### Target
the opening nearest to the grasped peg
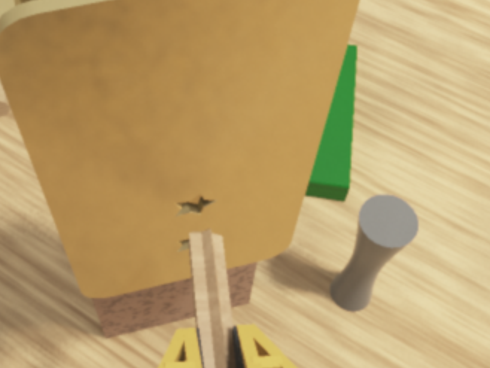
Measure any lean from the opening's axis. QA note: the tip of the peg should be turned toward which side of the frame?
Left
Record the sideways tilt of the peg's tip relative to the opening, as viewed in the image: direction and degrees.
Right, 9°
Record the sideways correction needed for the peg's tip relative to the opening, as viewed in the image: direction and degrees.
Left, 9°
